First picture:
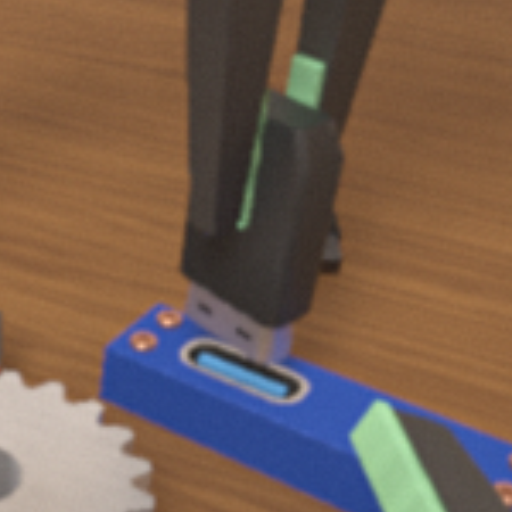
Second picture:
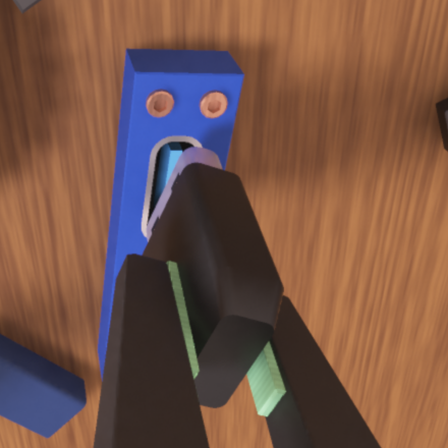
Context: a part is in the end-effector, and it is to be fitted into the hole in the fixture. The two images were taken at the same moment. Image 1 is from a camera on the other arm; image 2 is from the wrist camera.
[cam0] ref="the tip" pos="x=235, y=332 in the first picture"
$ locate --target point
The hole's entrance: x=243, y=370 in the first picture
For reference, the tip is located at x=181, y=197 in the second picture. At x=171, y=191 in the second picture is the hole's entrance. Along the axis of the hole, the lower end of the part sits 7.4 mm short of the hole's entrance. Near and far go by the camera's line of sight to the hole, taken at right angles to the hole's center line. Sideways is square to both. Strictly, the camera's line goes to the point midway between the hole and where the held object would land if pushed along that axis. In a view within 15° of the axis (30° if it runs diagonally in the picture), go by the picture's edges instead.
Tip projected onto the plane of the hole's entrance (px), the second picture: x=174, y=178
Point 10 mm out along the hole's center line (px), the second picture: x=180, y=217
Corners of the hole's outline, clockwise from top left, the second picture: x=157, y=140, x=200, y=141, x=183, y=237, x=145, y=237
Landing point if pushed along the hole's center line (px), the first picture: x=229, y=363
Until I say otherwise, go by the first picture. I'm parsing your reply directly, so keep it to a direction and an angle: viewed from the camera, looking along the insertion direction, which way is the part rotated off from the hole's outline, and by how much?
clockwise 16°
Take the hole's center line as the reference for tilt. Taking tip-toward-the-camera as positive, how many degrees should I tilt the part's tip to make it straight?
3 degrees
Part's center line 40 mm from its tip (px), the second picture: x=216, y=334
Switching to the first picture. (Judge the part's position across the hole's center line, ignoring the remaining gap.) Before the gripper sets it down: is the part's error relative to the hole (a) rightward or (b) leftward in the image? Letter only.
b
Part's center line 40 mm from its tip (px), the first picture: x=269, y=139
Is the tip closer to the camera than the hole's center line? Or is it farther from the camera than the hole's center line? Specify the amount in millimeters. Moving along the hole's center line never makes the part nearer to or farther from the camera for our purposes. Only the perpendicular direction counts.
Farther, 1.2 mm
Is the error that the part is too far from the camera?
Yes
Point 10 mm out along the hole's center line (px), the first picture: x=252, y=326
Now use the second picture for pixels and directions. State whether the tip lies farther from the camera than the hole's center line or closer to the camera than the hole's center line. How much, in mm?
Closer, 2.6 mm
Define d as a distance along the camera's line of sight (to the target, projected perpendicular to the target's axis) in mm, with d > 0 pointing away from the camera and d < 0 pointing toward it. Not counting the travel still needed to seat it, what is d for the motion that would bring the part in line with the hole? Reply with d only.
2.6
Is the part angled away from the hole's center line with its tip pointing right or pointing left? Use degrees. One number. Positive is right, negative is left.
+3
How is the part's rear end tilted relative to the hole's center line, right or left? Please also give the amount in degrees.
Left, 3 deg
